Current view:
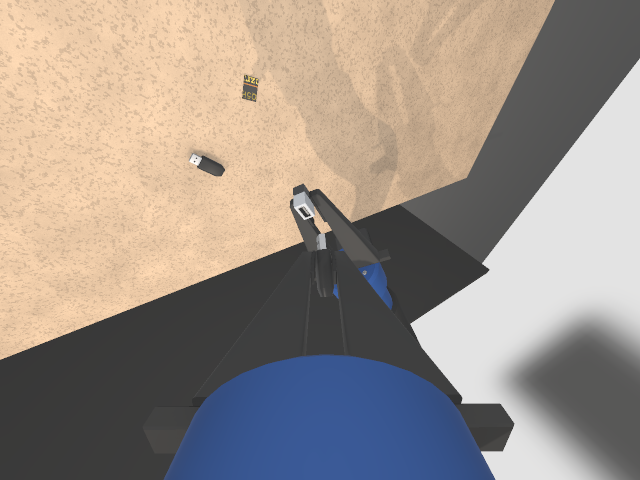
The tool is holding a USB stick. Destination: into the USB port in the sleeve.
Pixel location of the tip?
[320, 235]
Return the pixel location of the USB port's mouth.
[304, 212]
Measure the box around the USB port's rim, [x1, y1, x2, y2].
[298, 206, 311, 217]
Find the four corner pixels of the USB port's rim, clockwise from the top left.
[298, 208], [304, 206], [311, 215], [305, 217]
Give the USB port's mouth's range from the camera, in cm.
18.9 cm
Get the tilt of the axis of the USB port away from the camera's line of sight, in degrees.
48
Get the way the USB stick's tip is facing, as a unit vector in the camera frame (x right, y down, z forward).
[-0.09, -0.97, 0.22]
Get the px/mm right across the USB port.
1.2
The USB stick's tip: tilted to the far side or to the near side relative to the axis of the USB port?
near side
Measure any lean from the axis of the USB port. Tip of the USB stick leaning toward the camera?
Yes
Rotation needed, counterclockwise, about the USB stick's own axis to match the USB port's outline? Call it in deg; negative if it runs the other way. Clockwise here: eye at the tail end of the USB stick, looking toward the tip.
32
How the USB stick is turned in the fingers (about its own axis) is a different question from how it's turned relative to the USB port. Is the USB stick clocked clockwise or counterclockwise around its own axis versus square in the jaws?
clockwise
